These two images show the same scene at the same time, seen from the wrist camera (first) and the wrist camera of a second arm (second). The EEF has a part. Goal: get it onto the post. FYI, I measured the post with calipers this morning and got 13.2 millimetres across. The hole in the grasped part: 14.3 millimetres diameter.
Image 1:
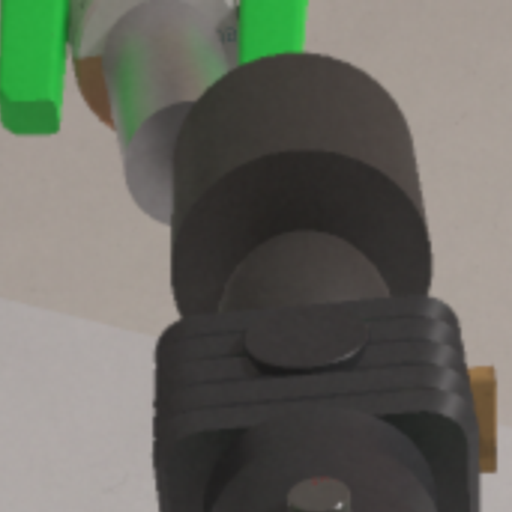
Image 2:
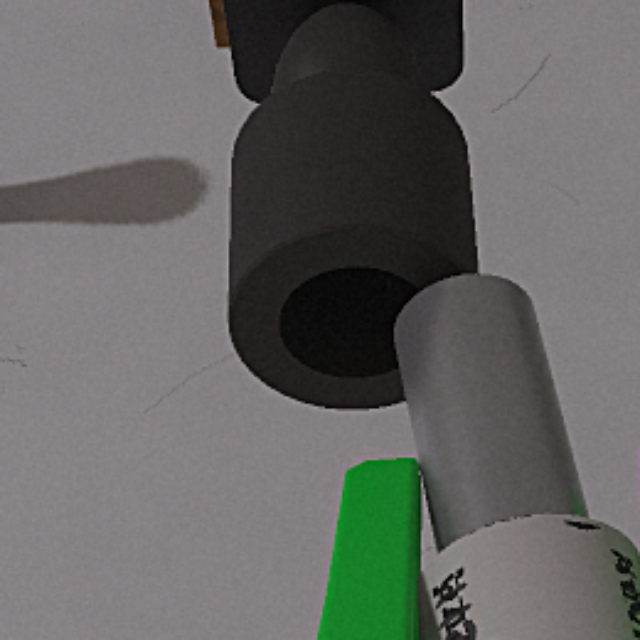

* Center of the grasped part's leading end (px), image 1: (293, 168)
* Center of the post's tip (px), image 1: (190, 165)
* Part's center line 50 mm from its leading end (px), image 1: (314, 435)
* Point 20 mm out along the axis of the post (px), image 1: (213, 251)
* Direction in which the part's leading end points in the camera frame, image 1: [0.01, -0.65, 0.76]
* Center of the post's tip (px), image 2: (464, 327)
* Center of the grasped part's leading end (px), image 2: (355, 324)
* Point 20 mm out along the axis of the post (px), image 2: (430, 180)
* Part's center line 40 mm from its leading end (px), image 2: (346, 55)
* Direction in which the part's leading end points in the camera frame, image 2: [0.02, 0.82, -0.58]
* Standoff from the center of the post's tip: 2.9 mm
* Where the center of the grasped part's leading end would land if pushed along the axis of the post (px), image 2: (359, 347)
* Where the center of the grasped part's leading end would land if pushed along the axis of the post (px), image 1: (289, 157)

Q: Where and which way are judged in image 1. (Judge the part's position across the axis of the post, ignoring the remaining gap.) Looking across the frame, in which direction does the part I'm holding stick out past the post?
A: To the right.

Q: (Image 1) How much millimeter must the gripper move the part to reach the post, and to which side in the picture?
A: 9.5 mm to the left
